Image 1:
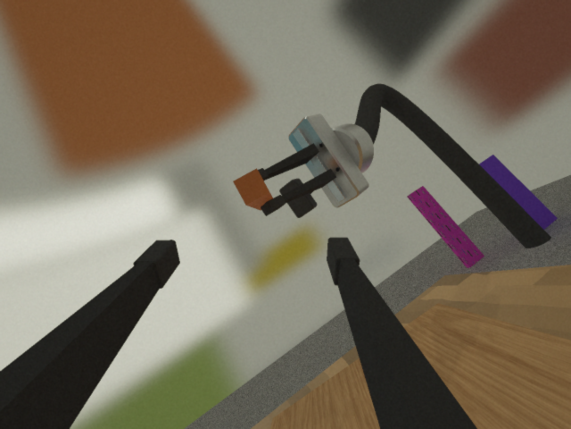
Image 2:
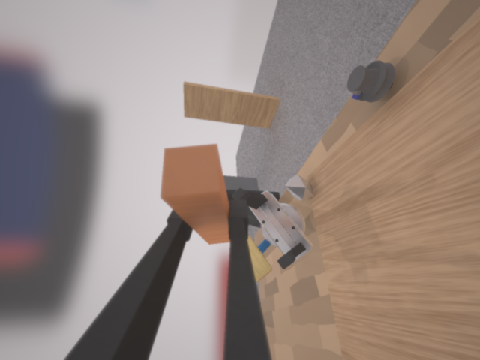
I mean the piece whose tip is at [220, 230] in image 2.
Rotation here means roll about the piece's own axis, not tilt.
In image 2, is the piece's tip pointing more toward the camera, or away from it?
away
